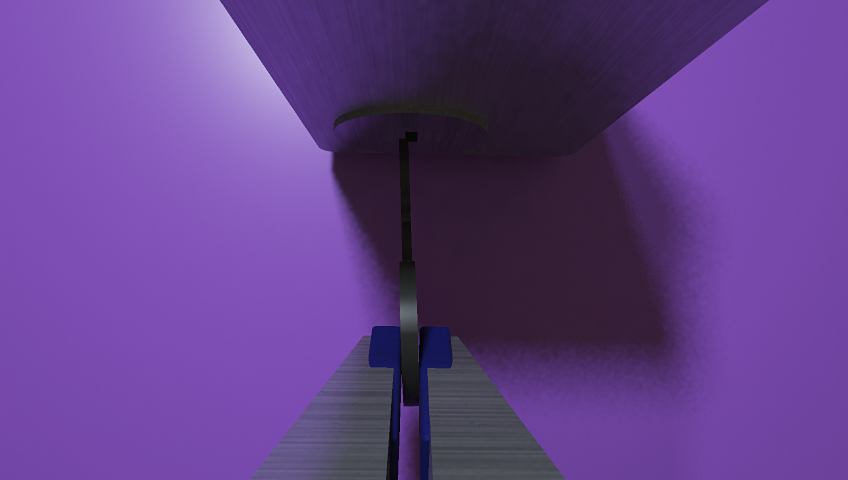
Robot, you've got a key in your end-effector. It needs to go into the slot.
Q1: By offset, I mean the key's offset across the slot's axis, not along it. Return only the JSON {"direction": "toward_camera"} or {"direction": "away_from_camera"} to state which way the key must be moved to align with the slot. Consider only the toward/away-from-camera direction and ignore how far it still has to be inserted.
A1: {"direction": "away_from_camera"}

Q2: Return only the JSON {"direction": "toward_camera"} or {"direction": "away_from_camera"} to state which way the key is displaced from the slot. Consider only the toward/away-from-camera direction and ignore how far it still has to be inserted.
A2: {"direction": "toward_camera"}

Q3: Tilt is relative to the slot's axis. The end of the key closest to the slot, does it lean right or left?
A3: It leans left.

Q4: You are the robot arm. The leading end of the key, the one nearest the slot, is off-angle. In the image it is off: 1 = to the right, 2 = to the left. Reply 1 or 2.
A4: 2

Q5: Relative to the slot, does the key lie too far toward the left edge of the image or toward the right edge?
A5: It lies too far toward the left edge.

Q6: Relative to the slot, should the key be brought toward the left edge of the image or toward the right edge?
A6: It should be brought toward the right edge.

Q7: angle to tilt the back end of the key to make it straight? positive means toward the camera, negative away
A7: -5°

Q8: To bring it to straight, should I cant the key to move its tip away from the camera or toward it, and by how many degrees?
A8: Tip toward the camera, 5°
